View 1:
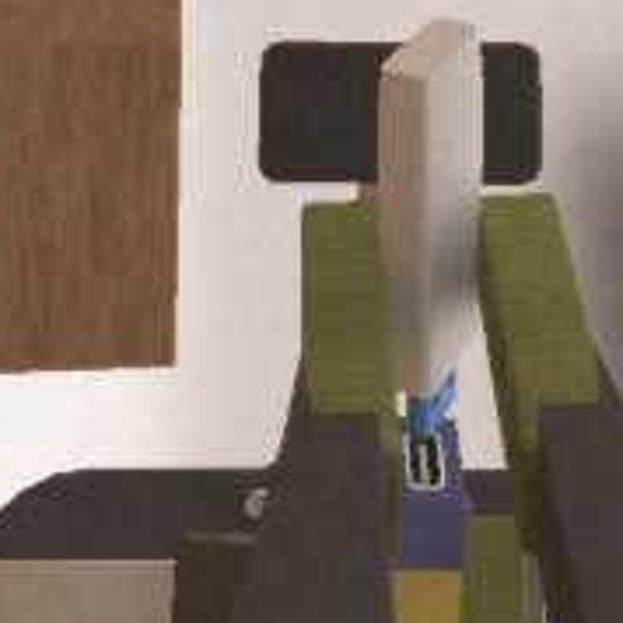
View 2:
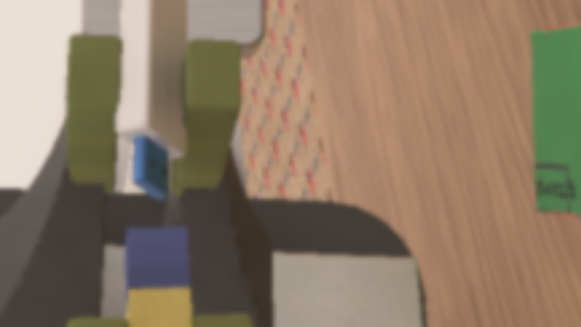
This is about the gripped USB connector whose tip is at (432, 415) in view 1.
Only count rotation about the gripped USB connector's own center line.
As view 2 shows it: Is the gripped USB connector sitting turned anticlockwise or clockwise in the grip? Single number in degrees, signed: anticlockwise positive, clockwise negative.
+30.5
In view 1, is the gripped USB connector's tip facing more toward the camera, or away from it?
Away
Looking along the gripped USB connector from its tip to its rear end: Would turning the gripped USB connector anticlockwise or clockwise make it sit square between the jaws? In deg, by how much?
30.5° clockwise
